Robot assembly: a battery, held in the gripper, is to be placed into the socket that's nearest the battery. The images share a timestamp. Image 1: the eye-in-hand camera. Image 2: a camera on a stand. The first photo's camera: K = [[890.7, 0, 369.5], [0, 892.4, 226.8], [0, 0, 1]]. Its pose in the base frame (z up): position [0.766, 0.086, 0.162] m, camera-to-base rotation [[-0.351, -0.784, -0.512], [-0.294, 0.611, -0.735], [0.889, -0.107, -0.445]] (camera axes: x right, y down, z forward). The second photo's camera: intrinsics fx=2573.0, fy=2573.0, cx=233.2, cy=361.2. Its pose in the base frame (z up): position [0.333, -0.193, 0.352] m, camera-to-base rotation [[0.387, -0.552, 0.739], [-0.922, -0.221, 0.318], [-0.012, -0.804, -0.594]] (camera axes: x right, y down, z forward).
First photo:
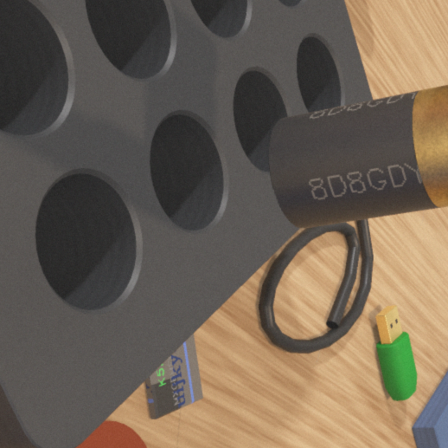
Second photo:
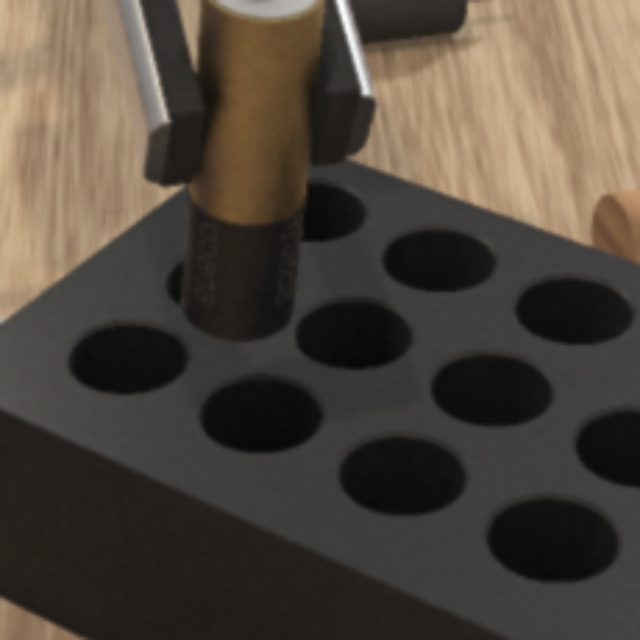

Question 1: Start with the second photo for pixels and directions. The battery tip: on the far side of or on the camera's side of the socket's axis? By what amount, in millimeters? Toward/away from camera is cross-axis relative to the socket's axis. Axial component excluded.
Camera's side, 0.2 mm
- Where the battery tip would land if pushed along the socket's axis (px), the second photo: (238,413)
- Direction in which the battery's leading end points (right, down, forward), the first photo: [-0.93, 0.14, 0.35]
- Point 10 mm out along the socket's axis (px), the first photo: (232,165)
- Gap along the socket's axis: 25.0 mm
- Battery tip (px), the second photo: (237,307)
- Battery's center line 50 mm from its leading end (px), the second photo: (255,84)
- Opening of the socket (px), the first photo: (191,172)

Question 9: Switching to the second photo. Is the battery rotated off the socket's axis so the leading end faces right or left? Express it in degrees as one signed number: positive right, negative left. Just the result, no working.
-4

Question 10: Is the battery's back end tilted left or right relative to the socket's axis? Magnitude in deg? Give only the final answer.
Right, 4 degrees
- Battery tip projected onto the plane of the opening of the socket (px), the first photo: (187,190)
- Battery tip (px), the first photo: (293,173)
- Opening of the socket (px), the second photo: (260,412)

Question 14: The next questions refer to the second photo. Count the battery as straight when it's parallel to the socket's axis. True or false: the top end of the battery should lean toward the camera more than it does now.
False
